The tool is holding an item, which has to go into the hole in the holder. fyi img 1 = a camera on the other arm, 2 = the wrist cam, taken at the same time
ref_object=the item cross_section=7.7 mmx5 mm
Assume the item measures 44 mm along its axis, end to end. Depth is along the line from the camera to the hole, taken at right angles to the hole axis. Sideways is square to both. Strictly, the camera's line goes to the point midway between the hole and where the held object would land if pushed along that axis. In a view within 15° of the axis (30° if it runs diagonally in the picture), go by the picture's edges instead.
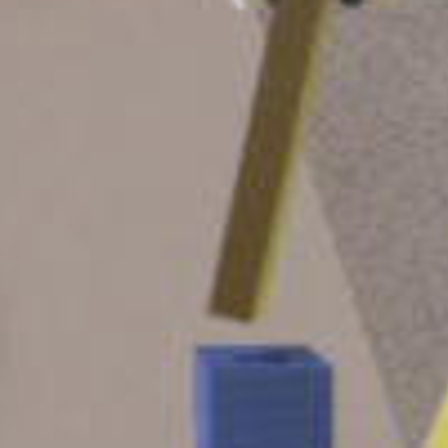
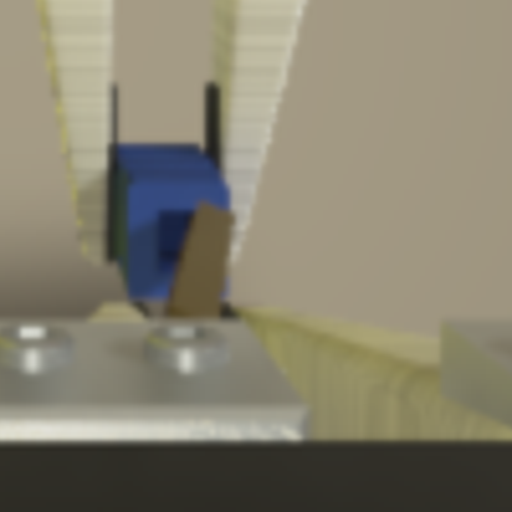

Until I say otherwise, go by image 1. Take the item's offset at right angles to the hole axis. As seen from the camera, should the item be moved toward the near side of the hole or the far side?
far
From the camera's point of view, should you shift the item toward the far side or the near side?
The far side
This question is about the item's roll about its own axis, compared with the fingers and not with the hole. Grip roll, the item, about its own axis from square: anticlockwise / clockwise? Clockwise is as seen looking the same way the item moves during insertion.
clockwise
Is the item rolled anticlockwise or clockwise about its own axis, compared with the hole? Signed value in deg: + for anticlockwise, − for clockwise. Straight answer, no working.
-18
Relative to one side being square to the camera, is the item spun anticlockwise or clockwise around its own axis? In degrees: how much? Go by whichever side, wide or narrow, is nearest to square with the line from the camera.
Can't tell exactly from this view: probably between 32° clockwise and 2° clockwise. I'd look again from closer, or from another side.
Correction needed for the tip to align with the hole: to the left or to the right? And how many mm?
right, 3 mm
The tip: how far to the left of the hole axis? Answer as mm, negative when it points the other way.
3
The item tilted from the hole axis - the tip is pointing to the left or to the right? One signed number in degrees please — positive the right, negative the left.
-12
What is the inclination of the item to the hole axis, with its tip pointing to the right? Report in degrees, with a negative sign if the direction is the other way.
-12
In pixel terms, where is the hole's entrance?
(259, 355)
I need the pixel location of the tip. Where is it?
(234, 317)
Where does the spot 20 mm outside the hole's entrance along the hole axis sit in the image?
(259, 179)
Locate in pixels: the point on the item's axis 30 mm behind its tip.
(293, 52)
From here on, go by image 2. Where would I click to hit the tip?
(207, 233)
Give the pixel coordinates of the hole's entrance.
(178, 241)
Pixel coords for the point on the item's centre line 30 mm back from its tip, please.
(192, 305)
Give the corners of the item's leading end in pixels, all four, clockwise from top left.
(199, 199), (236, 213), (216, 266), (180, 252)
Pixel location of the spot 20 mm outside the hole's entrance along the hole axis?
(201, 289)
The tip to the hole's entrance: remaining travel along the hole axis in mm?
5 mm
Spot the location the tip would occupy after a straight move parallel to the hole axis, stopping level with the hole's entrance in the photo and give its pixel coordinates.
(202, 223)
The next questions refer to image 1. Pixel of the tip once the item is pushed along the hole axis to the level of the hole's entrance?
(234, 359)
